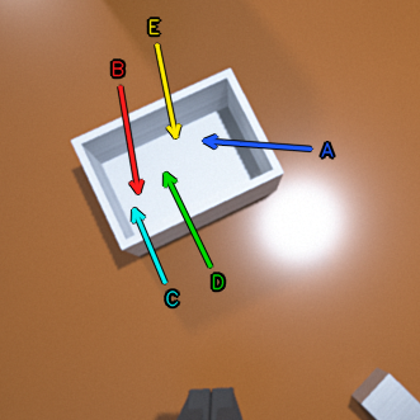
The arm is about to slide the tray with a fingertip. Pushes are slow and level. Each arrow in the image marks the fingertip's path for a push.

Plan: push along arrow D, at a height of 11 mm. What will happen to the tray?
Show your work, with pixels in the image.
The push goes from [210, 266] to [165, 174].
In the image, it goes mostly up.
The center of mass is at [183, 169].
The push's line passes left of the center of mass.
Pushing up, left of the center of mass, turns it clockwise.
Answer: It slides, and turns clockwise by about 30° (seen from above).
